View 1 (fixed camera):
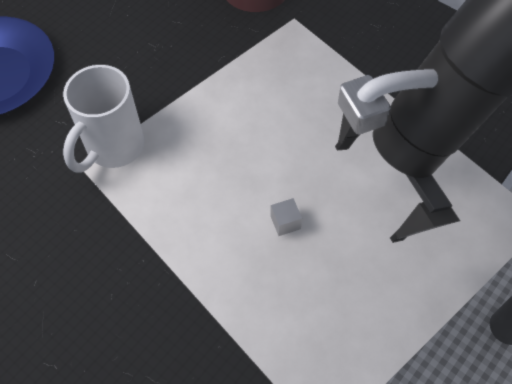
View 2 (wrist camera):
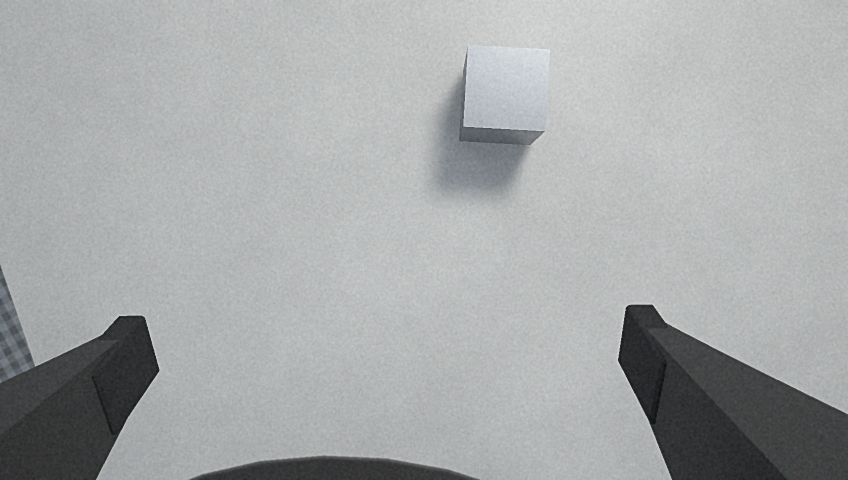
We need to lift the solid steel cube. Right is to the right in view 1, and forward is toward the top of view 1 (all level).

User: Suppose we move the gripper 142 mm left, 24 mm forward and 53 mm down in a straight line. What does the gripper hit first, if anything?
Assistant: Nothing
